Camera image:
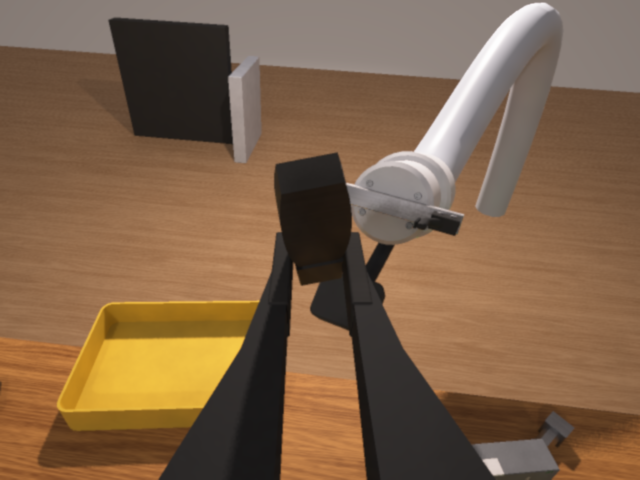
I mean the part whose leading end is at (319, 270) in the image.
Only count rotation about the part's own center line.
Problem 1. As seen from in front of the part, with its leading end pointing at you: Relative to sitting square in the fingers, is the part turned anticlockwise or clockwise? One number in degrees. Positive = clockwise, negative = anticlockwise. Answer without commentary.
11
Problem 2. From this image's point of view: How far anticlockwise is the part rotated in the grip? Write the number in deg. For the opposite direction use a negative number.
11
